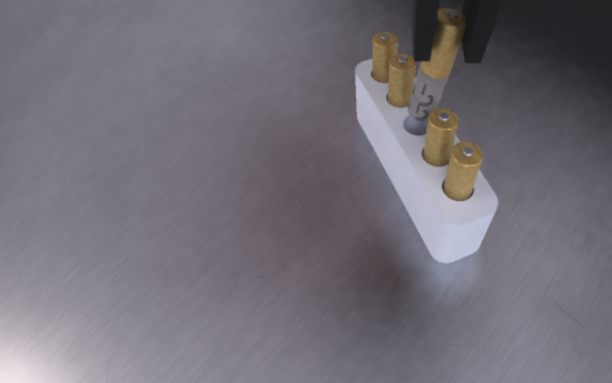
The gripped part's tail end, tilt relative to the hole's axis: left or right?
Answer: right

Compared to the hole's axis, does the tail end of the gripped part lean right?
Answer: yes

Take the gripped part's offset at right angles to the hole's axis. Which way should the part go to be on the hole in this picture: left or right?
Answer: left

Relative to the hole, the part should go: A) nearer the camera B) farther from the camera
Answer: B

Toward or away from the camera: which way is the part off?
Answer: Toward the camera
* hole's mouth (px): [417, 124]
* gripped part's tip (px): [421, 111]
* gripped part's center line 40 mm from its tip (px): [448, 26]
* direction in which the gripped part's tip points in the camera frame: [-0.14, 0.50, 0.86]
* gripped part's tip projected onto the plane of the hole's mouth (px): [418, 131]
